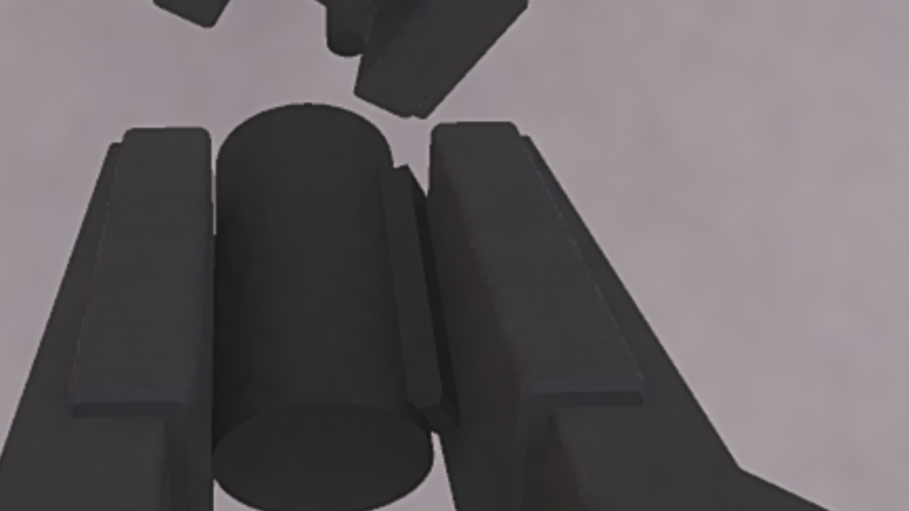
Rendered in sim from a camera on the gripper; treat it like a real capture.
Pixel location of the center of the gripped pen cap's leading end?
(304, 164)
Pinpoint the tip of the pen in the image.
(346, 44)
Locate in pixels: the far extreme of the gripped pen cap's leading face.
(298, 222)
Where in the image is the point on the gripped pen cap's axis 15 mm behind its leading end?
(312, 299)
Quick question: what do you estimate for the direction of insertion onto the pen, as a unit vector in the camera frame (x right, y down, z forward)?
[0.14, -0.75, 0.65]
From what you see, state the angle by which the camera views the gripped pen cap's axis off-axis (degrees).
47
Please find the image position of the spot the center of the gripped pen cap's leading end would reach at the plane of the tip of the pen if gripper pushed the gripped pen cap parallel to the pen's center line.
(318, 67)
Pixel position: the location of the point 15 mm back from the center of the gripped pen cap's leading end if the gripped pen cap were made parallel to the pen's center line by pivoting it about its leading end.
(282, 310)
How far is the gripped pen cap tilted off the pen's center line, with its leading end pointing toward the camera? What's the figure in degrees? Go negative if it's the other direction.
-8
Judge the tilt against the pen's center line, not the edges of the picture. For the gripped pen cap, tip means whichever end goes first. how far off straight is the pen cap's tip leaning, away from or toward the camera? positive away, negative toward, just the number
+8°
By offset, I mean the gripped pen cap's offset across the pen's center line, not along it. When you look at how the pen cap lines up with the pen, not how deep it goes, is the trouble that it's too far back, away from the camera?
Yes
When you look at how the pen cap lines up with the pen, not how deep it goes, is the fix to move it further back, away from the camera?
No
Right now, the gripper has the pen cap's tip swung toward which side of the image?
Left
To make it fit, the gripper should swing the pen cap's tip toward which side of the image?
Right
